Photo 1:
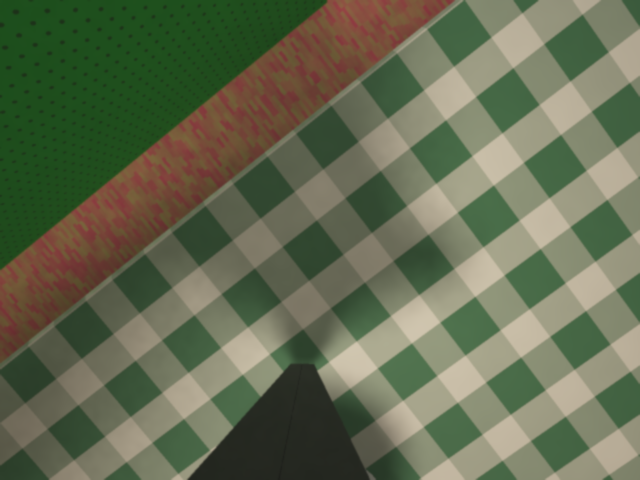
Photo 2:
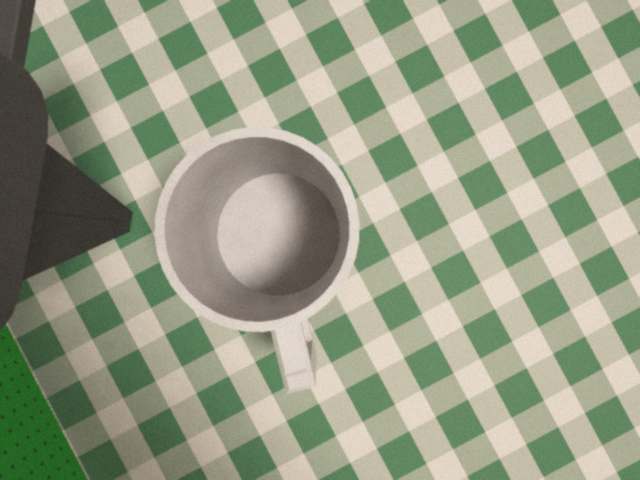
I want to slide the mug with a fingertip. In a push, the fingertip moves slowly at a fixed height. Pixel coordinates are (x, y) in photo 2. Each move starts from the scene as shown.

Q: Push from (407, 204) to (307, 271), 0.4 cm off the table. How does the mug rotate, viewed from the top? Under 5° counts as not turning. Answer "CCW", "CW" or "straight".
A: CW

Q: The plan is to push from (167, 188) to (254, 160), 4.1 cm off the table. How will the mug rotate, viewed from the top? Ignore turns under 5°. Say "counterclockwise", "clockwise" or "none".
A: clockwise

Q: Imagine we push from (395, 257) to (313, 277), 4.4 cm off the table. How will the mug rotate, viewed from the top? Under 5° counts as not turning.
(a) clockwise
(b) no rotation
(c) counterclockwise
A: a

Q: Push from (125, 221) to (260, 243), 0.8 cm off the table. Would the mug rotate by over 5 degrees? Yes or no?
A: No
